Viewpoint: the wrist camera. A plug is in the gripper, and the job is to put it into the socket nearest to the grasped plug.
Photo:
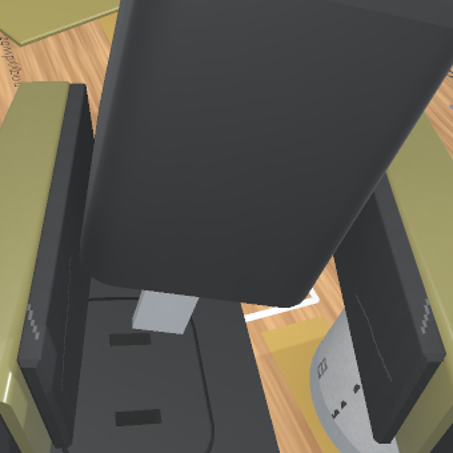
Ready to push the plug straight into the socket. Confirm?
Not yet. Turn the plug 9° counterclockwise, as seen from its top. Move the plug 1 mm right. Then guide it straight in.
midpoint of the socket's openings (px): [134, 376]
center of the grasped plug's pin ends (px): [157, 284]
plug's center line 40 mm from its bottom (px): [251, 26]
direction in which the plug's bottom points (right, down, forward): [-0.24, 0.75, 0.62]
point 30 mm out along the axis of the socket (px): [174, 260]
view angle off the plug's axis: 37°
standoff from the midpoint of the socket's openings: 25 mm
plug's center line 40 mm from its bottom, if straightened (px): [243, 26]
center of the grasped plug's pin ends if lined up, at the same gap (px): [165, 285]
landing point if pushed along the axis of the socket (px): [127, 375]
